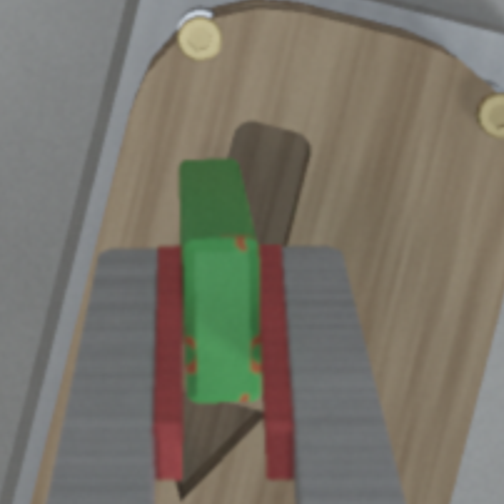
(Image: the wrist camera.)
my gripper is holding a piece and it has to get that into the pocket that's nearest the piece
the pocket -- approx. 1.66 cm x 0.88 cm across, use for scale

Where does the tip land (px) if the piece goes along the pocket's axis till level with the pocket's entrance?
[209, 209]

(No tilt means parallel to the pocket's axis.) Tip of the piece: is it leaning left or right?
Left.

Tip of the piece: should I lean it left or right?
Right.

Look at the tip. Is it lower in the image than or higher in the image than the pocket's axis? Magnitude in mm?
lower, 1.2 mm

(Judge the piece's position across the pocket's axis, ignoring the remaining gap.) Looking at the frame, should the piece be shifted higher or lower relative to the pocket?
Higher

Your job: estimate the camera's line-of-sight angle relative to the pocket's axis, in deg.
10°

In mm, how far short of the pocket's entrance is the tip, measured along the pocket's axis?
Unclear when looking along the axis: roughly 0 to 21 mm. A look from the side would settle it.

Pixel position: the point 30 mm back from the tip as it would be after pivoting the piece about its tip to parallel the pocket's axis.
[209, 285]

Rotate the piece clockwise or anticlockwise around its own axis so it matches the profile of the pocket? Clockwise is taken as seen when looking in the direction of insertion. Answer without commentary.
clockwise

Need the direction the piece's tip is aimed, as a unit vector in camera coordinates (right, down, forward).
[0.03, -0.05, 1.00]

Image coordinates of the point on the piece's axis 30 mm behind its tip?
[219, 295]

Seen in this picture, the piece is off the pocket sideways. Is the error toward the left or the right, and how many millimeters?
Toward the left, 5.3 mm

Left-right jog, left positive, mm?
-5.3 mm

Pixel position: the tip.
[209, 224]

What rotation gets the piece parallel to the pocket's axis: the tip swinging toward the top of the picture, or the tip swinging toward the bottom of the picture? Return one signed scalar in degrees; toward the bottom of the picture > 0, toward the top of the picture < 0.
2

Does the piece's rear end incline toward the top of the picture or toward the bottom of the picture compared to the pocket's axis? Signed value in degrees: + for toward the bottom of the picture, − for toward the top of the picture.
2
